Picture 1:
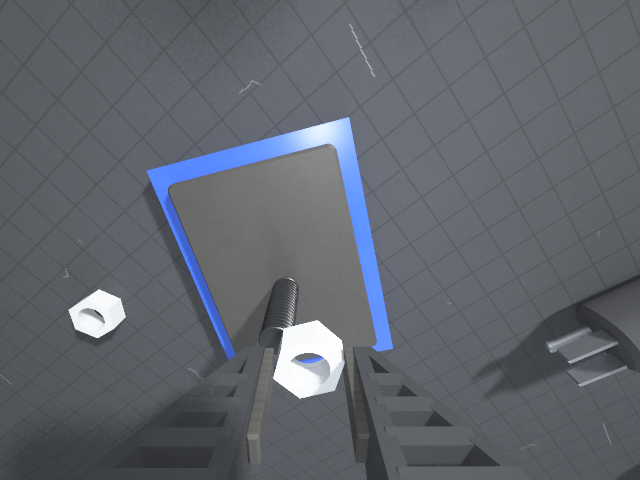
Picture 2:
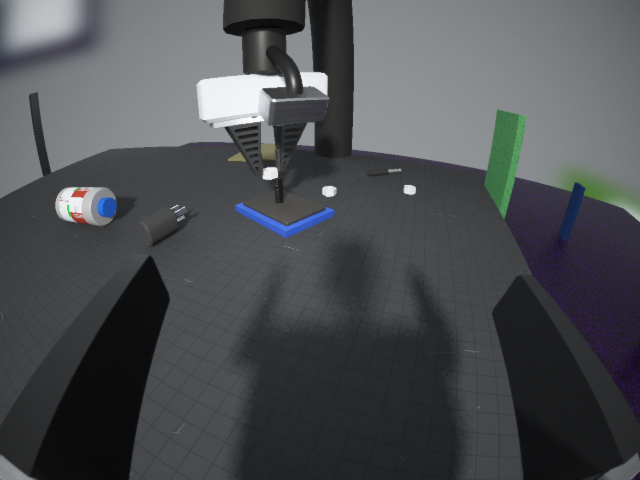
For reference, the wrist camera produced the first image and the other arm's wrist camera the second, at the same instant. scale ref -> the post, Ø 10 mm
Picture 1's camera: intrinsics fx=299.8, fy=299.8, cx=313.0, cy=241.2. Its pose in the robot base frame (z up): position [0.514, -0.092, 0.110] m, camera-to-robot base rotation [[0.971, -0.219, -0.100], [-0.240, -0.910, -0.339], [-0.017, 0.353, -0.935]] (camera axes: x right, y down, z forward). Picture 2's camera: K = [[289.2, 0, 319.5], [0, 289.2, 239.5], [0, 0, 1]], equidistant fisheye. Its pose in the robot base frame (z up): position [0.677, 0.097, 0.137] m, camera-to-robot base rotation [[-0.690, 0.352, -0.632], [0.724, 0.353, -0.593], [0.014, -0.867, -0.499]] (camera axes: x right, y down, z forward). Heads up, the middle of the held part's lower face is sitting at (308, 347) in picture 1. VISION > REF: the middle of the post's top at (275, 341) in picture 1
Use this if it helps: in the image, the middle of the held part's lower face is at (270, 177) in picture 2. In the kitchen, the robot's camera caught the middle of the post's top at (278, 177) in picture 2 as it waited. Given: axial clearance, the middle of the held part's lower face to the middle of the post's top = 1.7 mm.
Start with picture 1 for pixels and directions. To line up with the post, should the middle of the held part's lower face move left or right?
left

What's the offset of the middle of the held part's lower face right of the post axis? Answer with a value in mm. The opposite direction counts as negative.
9.4

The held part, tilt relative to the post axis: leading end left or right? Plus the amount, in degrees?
left, 1.5 degrees

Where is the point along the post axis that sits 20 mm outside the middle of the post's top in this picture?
(262, 403)

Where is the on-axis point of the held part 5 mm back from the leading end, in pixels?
(308, 360)

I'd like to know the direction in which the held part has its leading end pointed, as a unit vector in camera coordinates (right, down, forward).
[-0.01, -0.34, 0.94]

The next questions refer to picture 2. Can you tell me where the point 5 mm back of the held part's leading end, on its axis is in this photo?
(269, 172)

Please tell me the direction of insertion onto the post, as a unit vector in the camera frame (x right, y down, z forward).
[-0.01, 0.87, 0.50]

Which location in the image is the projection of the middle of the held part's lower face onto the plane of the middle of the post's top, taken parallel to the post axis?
(270, 178)

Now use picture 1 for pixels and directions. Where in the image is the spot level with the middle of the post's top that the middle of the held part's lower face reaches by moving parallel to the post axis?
(309, 343)

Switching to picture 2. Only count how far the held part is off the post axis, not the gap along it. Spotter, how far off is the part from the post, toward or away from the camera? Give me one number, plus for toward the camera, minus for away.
+3.3 mm
